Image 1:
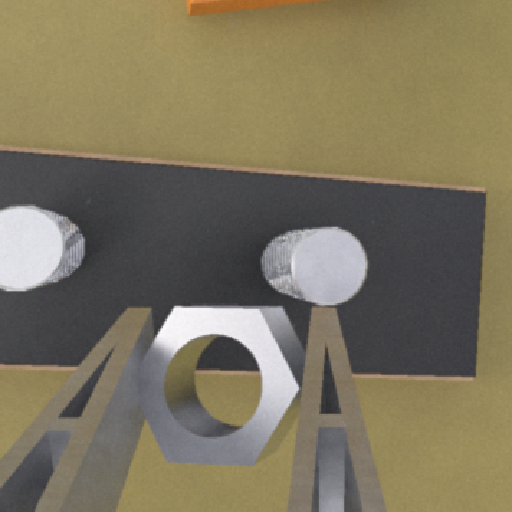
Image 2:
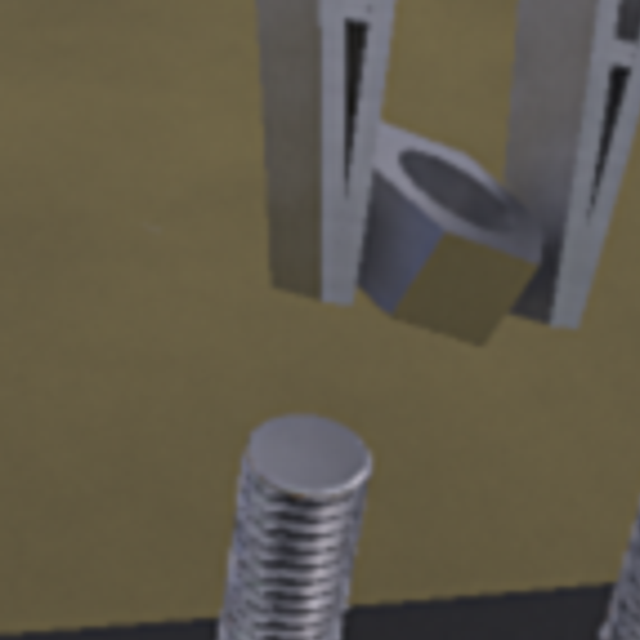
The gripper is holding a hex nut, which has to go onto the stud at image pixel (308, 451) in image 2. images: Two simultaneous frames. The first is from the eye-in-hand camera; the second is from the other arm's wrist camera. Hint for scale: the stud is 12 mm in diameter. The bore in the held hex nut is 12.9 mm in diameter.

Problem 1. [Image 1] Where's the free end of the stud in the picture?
(330, 266)

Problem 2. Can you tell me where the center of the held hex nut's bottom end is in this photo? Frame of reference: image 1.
(240, 377)

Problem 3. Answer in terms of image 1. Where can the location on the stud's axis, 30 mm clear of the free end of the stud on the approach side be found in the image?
(373, 270)

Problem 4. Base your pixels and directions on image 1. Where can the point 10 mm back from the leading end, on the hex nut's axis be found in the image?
(213, 385)

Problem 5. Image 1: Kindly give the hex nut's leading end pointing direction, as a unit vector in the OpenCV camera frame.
[0.11, 0.11, 0.99]

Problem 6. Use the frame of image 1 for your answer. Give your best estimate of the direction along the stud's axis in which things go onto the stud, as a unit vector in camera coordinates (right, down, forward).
[-0.30, 0.08, 0.95]

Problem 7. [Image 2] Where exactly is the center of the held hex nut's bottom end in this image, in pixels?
(402, 274)

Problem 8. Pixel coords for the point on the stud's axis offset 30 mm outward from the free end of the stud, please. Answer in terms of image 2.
(348, 167)

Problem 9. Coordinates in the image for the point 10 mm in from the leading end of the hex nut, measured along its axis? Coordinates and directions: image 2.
(455, 192)

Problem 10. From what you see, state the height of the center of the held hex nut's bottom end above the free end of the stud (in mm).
8

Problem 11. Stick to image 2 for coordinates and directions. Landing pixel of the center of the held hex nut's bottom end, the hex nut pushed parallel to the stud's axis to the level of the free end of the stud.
(390, 343)

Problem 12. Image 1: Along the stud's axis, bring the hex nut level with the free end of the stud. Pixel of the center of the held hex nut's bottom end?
(235, 370)

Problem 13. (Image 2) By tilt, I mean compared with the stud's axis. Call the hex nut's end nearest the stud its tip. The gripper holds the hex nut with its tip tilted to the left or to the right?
The tip is tilted to the left.

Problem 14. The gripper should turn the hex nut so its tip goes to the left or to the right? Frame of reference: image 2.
So the tip goes to the right.

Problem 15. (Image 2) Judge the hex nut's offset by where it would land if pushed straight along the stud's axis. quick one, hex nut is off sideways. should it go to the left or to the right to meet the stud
to the left

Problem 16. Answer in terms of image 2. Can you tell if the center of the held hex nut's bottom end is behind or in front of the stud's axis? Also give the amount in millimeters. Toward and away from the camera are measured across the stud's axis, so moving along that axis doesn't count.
19 mm behind

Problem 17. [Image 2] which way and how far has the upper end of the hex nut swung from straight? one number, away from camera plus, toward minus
+9°

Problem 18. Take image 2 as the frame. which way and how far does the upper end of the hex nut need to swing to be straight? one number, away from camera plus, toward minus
-9°
